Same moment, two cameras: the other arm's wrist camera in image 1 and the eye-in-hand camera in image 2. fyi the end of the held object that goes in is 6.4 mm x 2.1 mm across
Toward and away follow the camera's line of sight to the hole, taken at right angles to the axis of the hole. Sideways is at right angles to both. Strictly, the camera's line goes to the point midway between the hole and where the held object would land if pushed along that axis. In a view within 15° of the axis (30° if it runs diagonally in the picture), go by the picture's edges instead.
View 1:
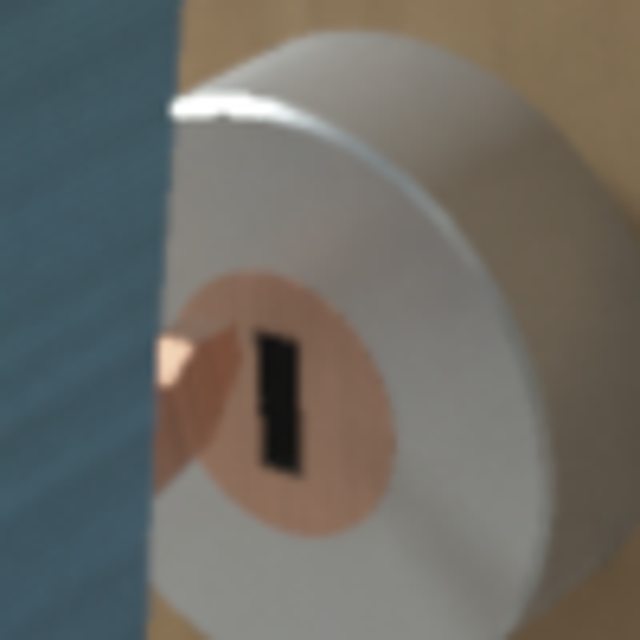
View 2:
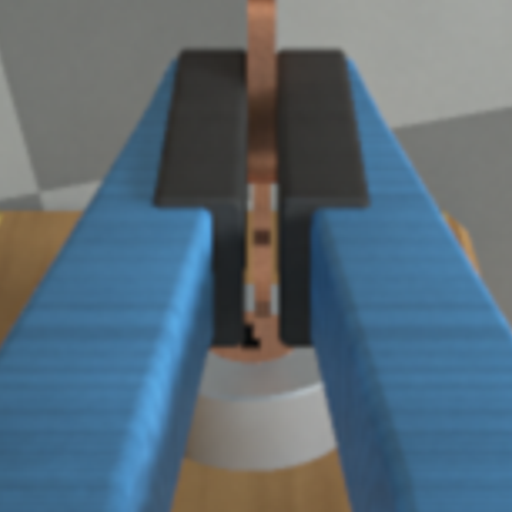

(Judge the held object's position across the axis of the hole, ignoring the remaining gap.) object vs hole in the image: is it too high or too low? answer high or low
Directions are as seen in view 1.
high

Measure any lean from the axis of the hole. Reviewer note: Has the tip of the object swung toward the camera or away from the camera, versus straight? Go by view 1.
The tip has swung 8° toward the camera.

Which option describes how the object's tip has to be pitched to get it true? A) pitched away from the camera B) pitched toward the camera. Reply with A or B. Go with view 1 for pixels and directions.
A

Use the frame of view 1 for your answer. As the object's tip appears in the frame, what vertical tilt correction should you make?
Tip tilted down
